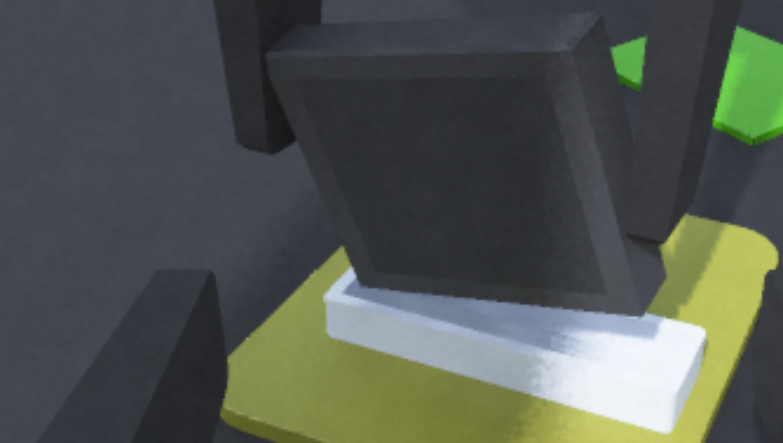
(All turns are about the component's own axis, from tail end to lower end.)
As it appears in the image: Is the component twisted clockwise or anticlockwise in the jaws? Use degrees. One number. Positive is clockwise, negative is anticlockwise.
5
